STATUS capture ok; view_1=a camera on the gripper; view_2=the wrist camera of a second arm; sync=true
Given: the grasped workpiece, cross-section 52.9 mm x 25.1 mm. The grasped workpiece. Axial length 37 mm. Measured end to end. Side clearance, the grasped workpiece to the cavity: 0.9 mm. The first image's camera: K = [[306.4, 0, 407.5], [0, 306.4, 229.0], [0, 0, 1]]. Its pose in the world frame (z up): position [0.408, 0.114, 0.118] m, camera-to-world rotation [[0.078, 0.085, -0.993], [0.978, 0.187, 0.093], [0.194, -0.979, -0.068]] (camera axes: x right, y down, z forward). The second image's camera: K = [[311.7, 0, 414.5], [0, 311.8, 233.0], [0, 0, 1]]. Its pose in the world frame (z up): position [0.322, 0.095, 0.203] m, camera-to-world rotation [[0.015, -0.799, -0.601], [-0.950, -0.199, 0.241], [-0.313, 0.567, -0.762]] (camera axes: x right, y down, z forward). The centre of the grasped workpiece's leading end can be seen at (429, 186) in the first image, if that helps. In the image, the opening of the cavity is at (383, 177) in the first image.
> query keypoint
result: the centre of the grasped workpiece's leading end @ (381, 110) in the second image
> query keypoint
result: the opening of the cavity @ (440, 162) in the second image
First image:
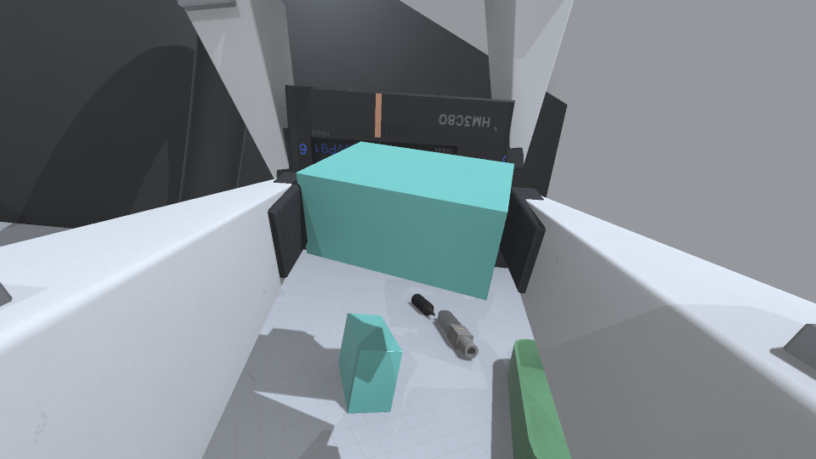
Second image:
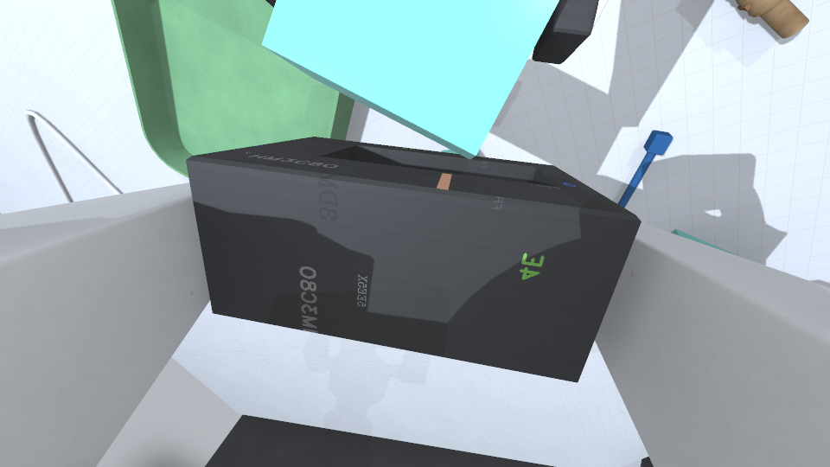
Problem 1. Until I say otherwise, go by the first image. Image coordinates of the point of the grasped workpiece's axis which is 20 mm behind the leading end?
(411, 209)

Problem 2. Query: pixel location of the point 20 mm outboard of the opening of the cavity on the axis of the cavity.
(380, 189)

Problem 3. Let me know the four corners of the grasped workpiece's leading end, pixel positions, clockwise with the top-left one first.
(361, 141), (514, 163), (498, 232), (362, 205)

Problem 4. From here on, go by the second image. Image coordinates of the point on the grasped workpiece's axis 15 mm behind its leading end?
(406, 52)

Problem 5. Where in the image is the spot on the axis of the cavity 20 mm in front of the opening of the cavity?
(451, 78)

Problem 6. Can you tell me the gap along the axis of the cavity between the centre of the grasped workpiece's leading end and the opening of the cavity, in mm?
11.0

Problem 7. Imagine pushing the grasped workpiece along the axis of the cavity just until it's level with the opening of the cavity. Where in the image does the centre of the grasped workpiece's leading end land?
(378, 154)

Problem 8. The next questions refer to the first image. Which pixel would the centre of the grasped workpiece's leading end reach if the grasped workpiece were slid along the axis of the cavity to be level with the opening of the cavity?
(426, 180)

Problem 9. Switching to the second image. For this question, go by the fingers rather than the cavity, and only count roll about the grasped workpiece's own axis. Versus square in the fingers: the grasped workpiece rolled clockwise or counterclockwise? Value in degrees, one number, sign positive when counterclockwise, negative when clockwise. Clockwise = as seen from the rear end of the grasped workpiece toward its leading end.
0

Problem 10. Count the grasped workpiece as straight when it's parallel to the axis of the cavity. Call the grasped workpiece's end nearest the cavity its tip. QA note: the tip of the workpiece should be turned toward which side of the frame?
Right

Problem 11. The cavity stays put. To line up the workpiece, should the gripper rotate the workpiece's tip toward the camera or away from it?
Rotate the tip 7° away from the camera.

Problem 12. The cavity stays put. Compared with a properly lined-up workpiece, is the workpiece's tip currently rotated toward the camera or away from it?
The tip is rotated 7° toward the camera.

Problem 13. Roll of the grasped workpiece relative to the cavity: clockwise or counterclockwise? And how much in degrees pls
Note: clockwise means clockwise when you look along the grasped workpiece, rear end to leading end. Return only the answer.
1 deg clockwise

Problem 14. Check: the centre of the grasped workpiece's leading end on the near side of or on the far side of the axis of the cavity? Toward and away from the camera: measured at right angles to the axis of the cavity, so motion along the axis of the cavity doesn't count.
far side

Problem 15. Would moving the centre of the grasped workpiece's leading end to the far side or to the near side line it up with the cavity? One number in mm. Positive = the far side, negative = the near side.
-2.9

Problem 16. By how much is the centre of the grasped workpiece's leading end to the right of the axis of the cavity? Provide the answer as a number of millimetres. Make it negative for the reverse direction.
-16.5

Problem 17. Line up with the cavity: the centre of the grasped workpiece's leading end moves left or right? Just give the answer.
right

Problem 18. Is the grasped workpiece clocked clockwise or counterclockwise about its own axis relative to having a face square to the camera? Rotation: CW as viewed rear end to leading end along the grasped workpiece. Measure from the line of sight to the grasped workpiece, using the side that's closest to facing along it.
clockwise

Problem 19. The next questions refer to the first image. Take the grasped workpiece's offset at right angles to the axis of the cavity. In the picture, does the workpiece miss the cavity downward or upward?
It misses downward in the picture.

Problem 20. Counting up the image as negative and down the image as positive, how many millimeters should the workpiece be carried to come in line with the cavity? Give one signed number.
-1.3 mm

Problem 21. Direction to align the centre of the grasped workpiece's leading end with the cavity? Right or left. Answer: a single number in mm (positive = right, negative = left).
-16.7

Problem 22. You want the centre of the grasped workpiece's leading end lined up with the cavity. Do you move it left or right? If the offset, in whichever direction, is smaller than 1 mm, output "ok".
left
